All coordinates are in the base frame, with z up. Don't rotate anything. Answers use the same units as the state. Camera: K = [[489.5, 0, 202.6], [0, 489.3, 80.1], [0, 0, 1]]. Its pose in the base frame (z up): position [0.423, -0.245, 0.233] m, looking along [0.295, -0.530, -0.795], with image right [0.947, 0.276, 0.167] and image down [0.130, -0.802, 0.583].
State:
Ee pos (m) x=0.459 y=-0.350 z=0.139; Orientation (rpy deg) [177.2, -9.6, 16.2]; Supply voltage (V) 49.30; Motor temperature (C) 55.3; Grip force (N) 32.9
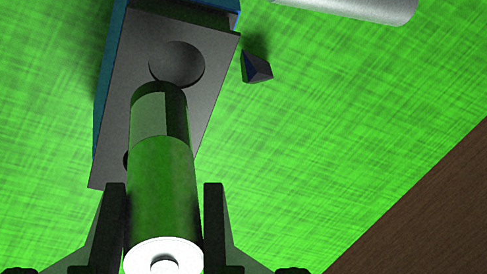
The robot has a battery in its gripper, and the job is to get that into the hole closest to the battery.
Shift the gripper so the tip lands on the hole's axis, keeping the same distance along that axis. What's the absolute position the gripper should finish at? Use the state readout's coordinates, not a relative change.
x=0.464 y=-0.345 z=0.140
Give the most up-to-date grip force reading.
32.9 N
